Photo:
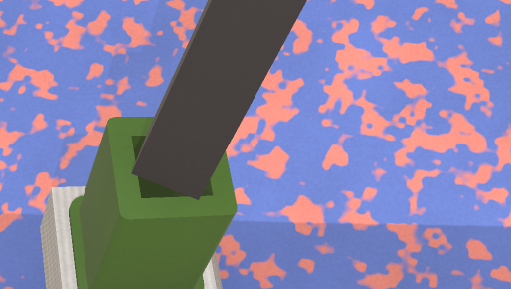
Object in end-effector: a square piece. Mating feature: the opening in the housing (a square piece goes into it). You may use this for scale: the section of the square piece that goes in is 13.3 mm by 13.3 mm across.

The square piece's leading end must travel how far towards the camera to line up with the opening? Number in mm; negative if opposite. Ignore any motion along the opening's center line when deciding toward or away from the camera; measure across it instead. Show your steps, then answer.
Tip at (174, 161), opening at (172, 165)
Gap along the axis ≈ 1.3 mm
Pushed straight in, it lands at (172, 165)
Its miss has a component of 0.4 px further from the camera
Scale that way ≈ 4.38 px/mm
Offset = 0.4 / 4.38 = 0.1 mm
Final answer: 0.1

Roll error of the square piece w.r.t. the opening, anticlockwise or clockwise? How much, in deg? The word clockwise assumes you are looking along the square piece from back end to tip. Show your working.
Across its tip, its midline runs from (141, 148) to (206, 174)
Matched to the opening, that would run from (140, 160) to (207, 162)
So it's rolled about 26° clockwise
Final answer: 26 degrees clockwise

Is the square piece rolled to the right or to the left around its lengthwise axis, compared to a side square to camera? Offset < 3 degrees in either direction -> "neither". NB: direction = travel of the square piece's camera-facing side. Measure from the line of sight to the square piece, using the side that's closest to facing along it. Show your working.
Across its tip, its midline runs from (141, 148) to (206, 174)
Square to the camera, that would run from (142, 146) to (206, 177)
So it's rolled about 5° to the right
Final answer: right

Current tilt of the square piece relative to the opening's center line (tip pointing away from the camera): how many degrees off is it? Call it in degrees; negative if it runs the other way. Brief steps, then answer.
Tip at (174, 161)
30 mm back along its center line: (226, 56)
If it were straight, that would be at (214, 69)
The difference has a component of 17.8 px further from the camera
At about 4.5 px/mm, that's 17.8 / 4.5 = 4.0 mm
Its back end leans asin(4.0 / 30) = 8° that way, so its tip points nearer to the camera
Final answer: -8
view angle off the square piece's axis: 42 degrees
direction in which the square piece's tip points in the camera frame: [-0.42, 0.64, 0.64]
